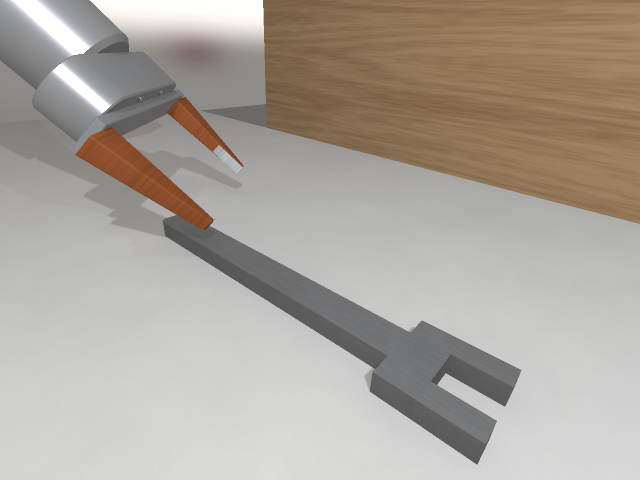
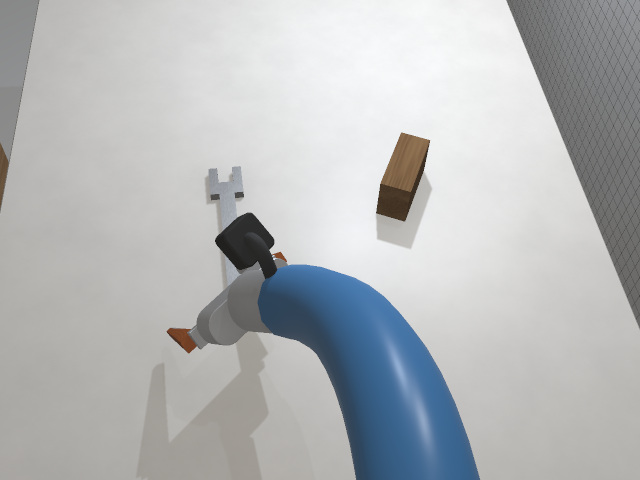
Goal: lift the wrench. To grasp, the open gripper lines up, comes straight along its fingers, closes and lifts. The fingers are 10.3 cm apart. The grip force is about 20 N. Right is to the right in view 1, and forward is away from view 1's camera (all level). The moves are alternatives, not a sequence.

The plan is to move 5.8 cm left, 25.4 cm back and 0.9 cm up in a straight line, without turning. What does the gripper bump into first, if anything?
The block

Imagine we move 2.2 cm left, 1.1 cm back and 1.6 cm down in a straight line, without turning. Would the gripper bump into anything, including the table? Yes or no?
No

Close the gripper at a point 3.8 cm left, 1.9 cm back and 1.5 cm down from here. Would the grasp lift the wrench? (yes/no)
no

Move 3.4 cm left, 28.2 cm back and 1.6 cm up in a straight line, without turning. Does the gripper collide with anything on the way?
Yes.

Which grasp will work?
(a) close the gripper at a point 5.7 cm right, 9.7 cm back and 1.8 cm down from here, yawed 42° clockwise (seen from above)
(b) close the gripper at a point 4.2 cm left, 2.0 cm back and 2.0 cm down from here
(a)

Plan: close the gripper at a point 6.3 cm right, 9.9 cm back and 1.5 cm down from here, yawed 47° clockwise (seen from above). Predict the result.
It's held firmly, and lifts cleanly.
